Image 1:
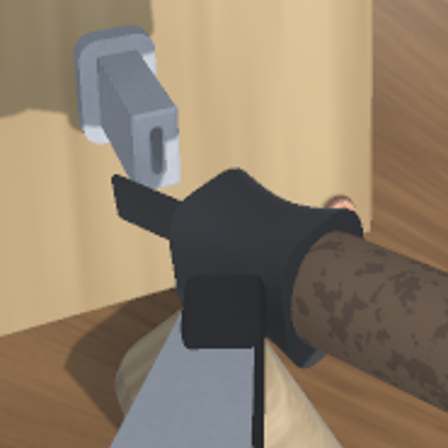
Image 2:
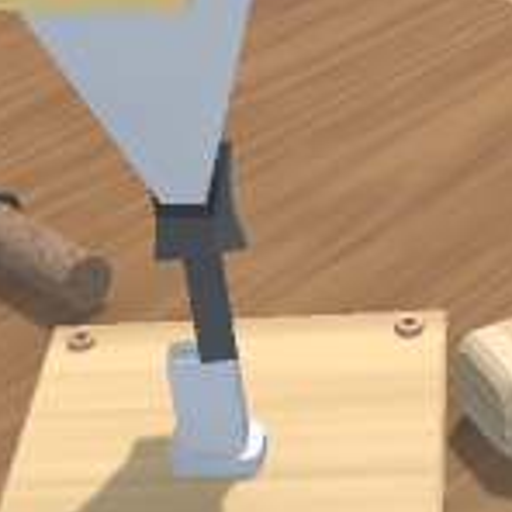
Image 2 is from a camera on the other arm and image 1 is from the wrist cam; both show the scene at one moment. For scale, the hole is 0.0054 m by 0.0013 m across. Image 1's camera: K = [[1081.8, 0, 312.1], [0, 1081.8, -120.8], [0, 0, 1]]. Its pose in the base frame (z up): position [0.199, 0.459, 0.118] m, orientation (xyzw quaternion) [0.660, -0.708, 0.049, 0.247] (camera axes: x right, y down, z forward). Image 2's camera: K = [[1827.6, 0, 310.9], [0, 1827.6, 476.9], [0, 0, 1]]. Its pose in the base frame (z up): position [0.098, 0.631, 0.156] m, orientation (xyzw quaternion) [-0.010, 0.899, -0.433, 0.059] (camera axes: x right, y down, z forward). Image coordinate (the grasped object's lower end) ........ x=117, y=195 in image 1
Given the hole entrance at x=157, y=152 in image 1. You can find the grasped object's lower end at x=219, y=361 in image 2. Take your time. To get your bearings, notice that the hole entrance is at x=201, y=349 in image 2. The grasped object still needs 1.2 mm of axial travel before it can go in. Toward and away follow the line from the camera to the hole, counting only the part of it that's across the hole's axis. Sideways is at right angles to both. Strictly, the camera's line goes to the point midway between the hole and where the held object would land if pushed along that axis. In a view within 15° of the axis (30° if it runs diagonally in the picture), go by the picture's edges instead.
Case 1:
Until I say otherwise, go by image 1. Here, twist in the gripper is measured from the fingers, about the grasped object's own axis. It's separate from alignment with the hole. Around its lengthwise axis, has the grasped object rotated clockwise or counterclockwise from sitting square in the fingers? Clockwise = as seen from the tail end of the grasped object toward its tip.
Counterclockwise
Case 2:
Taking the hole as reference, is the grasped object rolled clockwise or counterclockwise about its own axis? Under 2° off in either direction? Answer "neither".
Counterclockwise
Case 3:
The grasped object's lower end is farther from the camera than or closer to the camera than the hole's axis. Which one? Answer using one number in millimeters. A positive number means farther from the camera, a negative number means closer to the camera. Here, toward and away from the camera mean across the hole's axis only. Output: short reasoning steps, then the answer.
Image 1: tip at x=117, y=195, hole at x=157, y=152
Image 2: tip at x=219, y=361, hole at x=201, y=349
Let g be the gap along the axis, d the offset away from image 1's camera, and s the offset to the right in image 1
s ≈ -5.5 mm
In image 1 it looks 1.5 mm out along the axis: 0.55 g + 0.83 d + 0.04 s = 1.5
In image 2 it looks -1.9 mm out along the axis: 0.83 g + 0.09 d + 0.55 s = -1.9
Solving: g = 1.2 mm, d = 1.3 mm
So: +1.3
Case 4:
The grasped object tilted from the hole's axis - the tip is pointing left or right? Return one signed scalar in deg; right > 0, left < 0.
-25
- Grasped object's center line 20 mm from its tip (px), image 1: x=261, y=259
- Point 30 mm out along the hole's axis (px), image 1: x=268, y=333
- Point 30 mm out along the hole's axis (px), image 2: x=167, y=147
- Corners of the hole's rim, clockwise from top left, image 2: x=181, y=347, x=221, y=345, x=220, y=351, x=180, y=352
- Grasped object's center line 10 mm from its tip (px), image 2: x=206, y=285
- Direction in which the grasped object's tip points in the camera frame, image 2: [0.15, 0.96, 0.22]
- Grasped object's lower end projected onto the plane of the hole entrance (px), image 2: x=220, y=369
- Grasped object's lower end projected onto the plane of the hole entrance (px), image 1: x=114, y=189
